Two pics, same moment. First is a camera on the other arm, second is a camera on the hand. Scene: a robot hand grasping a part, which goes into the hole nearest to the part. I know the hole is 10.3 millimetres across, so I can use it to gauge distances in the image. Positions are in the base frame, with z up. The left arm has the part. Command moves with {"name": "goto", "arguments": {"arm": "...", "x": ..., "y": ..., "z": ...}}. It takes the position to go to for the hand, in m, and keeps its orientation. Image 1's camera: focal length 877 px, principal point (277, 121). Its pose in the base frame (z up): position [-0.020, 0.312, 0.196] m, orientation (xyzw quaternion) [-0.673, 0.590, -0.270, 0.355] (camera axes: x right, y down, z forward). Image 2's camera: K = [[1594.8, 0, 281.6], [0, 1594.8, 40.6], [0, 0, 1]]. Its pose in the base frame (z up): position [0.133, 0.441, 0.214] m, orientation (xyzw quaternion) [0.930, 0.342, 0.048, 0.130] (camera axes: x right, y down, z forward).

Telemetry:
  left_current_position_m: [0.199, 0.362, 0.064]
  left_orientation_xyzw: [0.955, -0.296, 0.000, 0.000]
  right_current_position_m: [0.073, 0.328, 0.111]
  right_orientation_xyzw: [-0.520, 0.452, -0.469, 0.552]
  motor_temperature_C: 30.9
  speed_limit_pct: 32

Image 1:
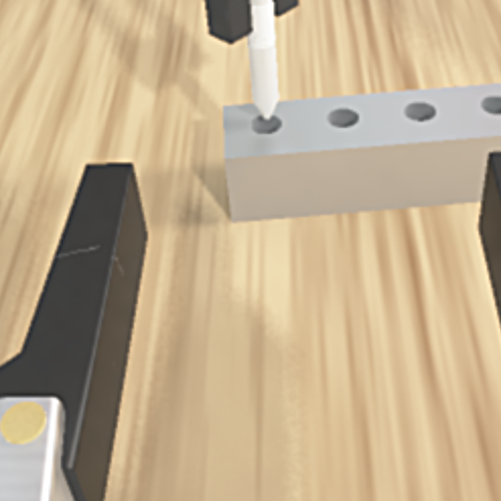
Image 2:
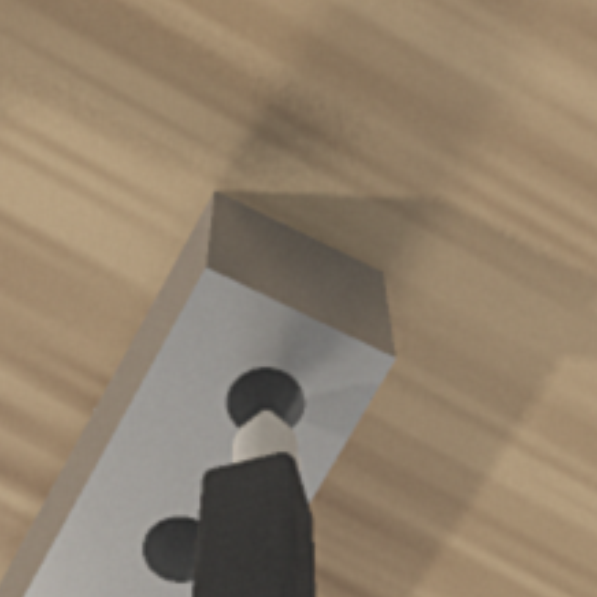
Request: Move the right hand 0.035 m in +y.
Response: {"name": "goto", "arguments": {"arm": "right", "x": 0.073, "y": 0.363, "z": 0.111}}
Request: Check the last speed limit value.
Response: 32%
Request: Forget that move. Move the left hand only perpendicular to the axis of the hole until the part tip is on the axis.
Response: {"name": "goto", "arguments": {"arm": "left", "x": 0.198, "y": 0.362, "z": 0.064}}
